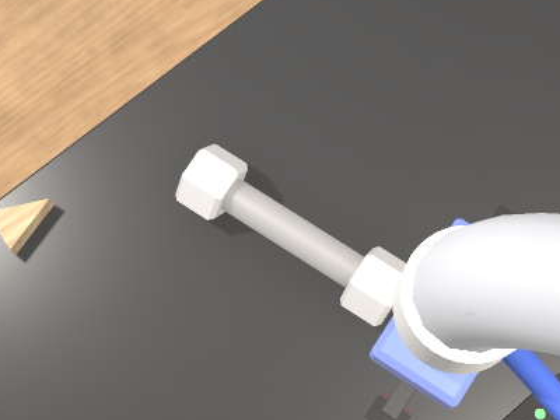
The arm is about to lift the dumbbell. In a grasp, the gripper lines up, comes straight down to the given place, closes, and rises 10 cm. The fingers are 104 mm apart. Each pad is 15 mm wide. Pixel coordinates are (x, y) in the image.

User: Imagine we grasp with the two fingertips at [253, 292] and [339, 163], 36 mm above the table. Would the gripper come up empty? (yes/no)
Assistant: yes
